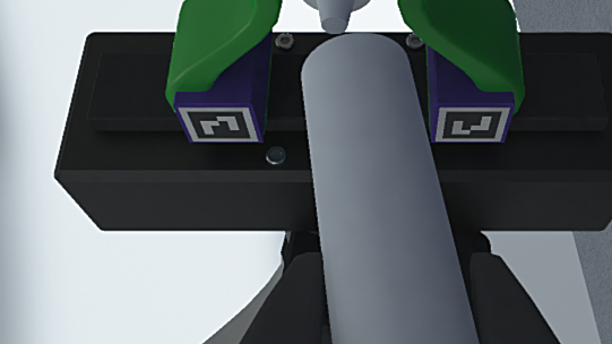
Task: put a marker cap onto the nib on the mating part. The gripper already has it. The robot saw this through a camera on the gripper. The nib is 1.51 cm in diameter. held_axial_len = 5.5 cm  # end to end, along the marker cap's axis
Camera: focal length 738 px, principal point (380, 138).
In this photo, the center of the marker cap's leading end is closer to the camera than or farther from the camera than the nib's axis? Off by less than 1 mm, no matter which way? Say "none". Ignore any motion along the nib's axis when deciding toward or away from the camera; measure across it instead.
farther

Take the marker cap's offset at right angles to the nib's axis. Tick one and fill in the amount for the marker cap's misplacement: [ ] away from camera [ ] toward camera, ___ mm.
Away from camera, 4.4 mm

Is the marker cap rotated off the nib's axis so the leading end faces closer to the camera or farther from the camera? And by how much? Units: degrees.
9 degrees farther

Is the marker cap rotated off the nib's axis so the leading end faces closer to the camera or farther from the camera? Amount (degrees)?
9 degrees farther
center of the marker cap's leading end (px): (355, 71)
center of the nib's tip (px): (334, 25)
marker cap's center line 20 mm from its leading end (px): (372, 164)
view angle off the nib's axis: 51 degrees
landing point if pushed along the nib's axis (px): (356, 42)
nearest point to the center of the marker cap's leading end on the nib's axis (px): (333, 55)
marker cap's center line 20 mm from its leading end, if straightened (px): (353, 176)
